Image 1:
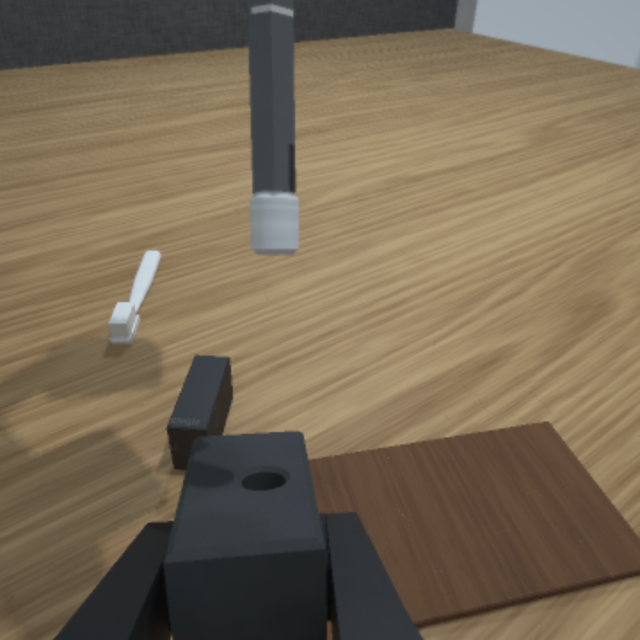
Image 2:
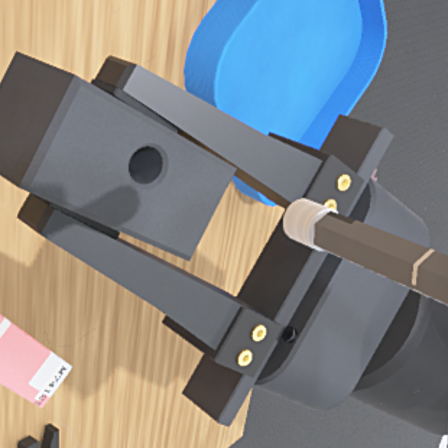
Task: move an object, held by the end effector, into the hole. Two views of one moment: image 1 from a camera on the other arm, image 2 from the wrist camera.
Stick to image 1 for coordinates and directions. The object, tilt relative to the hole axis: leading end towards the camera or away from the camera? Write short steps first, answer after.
Leading end at [275, 254]
30 mm back along its center line: [271, 61]
If it were straight, that would be at [267, 57]
The difference has a component of 3.3 px away from the camera
At about 1.27 px/mm, that's 3.3 / 1.27 = 2.6 mm
Its rear end leans asin(2.6 / 30) = 5° that way, so its leading end points towards the camera
=> towards

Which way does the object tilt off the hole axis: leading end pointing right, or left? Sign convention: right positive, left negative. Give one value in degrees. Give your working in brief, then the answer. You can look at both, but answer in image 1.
Leading end at [275, 254]
30 mm back along its center line: [271, 61]
If it were straight, that would be at [267, 57]
The difference has a component of 4.3 px right
At about 6.45 px/mm, that's 4.3 / 6.45 = 0.7 mm
Its rear end leans asin(0.7 / 30) = 1° that way, so its leading end points left
=> -1

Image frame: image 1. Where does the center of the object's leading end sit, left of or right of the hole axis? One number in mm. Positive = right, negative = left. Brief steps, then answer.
Leading end at [275, 254], hole at [263, 477]
Gap along the axis ≈ 44.3 mm
Pushed straight in, it lands at [284, 489]
Its miss has a component of 20.8 px right
Scale that way ≈ 5.17 px/mm
Offset = 20.8 / 5.17 = 4.0 mm
=> +4.0

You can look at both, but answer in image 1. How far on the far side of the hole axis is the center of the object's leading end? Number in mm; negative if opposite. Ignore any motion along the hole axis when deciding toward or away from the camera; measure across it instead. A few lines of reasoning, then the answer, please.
Image 1: leading end at [275, 254], hole at [263, 477]
Image 2: leading end at [297, 218], hole at [148, 166]
Let g be the gap along the axis, d the offset away from image 1's camera, and s the offset to the right in image 1
s ≈ 4.0 mm
In image 1 it looks 37.0 mm out along the axis: 0.89 g + 0.45 d - 0.01 s = 37.0
In image 2 it looks 29.3 mm out along the axis: 0.56 g - 0.83 d + 0.02 s = 29.3
Solving: g = 44.3 mm, d = -5.3 mm
=> -5.3
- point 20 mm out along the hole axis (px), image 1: [258, 382]
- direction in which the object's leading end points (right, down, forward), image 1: [0.00, 0.98, 0.21]
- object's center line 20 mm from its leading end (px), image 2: [364, 246]
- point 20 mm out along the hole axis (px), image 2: [197, 191]
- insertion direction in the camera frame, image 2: [-0.65, -0.35, 0.67]
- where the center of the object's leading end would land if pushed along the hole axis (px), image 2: [174, 160]
